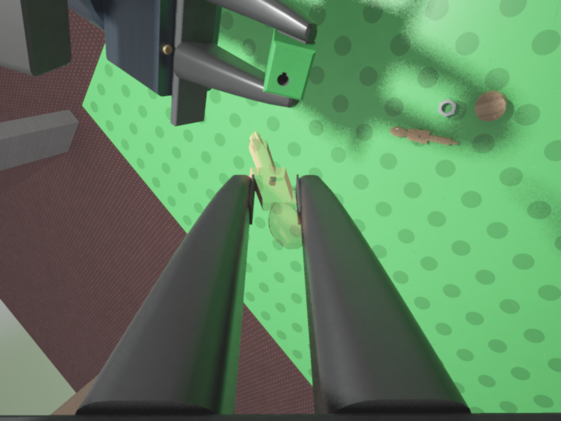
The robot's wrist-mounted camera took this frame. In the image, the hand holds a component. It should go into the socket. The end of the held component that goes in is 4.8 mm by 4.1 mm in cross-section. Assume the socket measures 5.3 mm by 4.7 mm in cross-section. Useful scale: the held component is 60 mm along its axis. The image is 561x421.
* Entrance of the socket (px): (283, 80)
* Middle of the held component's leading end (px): (255, 137)
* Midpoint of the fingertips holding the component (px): (275, 183)
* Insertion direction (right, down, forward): [0.01, -0.60, 0.80]
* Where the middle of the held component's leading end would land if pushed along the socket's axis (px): (259, 109)
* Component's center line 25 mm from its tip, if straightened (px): (250, 171)
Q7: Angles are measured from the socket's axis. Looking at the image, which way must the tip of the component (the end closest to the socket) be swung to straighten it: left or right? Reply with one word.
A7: right
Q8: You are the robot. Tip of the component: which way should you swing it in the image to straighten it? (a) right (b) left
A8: a
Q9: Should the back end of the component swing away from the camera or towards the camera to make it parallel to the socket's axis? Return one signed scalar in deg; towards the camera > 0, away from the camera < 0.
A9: 0.6
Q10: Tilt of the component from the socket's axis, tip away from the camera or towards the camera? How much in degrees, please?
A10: 0.6° towards
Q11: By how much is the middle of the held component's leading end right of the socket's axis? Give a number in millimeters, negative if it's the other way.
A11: -9
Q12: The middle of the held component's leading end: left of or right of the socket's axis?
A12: Left
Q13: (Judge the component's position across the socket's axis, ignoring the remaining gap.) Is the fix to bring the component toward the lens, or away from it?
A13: Toward the lens, 14 mm.
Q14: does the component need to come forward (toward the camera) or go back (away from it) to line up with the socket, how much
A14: forward, 14 mm
